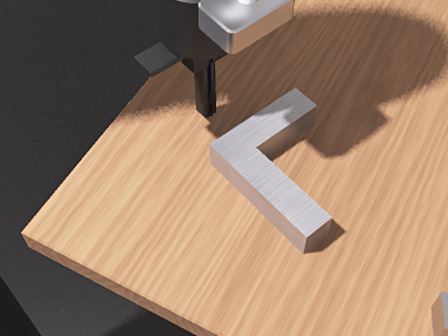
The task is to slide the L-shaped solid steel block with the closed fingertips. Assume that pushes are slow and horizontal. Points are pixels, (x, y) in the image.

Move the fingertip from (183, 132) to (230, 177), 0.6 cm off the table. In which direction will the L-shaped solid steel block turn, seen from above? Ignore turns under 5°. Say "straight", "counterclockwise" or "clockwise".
counterclockwise
